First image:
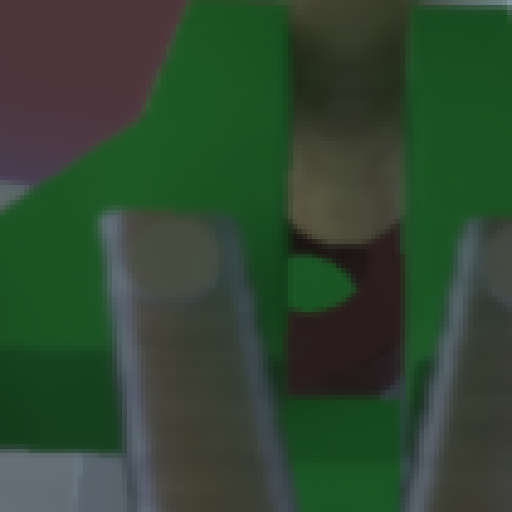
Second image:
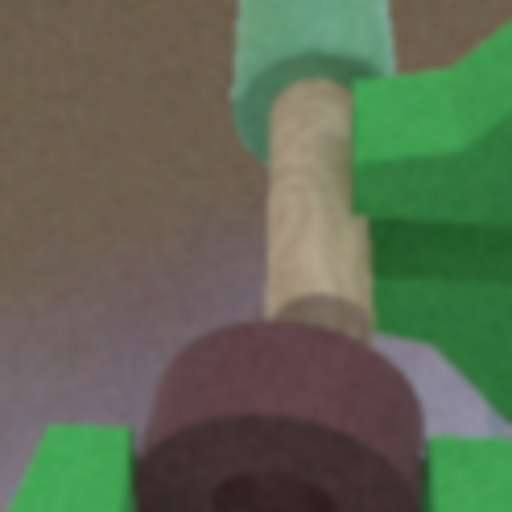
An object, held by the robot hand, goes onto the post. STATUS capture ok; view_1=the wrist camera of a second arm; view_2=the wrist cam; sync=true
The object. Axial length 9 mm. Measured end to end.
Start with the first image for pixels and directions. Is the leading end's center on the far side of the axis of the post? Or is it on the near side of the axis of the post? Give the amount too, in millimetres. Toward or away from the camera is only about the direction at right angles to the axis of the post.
far side, 2.5 mm
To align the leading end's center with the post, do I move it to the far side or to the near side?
near side
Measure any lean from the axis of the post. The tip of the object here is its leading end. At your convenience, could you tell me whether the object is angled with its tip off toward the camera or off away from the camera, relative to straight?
Toward
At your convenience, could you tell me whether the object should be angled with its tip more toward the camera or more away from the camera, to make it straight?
Away
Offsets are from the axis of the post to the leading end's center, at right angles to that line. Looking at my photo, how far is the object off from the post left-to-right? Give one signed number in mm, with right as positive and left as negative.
-2.6 mm
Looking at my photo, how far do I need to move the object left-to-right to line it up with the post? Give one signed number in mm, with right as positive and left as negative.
+2.6 mm
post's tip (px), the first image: (343, 192)
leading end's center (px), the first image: (306, 255)
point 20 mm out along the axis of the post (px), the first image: (339, 340)
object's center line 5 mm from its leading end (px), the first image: (304, 284)
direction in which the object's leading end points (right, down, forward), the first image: [0.03, -0.50, -0.86]
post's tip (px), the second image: (320, 333)
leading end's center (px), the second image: (288, 421)
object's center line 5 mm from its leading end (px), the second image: (280, 472)
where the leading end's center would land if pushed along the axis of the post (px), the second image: (289, 308)
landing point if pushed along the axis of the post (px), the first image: (306, 162)
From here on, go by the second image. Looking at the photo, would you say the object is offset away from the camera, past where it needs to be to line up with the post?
No
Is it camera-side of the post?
Yes.
